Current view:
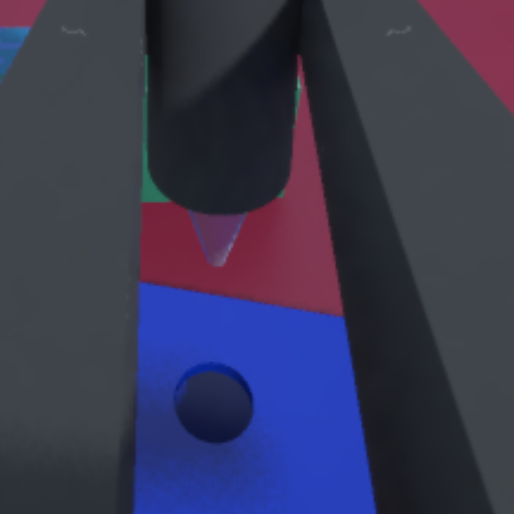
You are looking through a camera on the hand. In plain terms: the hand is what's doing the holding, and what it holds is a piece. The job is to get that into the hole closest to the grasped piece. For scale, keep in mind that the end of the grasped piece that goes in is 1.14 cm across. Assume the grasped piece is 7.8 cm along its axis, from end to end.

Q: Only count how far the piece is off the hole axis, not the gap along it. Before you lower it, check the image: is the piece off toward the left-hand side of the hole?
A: Yes
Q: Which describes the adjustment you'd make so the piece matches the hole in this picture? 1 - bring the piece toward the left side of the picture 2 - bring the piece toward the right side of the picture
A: 2
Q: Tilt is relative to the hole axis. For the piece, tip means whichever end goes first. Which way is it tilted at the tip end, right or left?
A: right
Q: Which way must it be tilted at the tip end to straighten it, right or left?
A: left
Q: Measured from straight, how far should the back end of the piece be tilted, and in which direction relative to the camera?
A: 6°, toward the camera
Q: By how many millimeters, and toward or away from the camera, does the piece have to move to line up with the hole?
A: 1.5 mm away from the camera.
